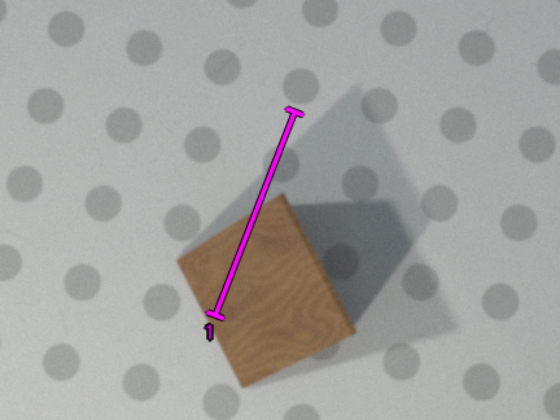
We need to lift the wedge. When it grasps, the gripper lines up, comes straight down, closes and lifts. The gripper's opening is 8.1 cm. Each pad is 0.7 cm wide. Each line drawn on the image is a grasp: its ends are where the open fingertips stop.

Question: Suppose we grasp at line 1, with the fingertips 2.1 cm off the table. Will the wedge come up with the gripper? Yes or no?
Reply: No
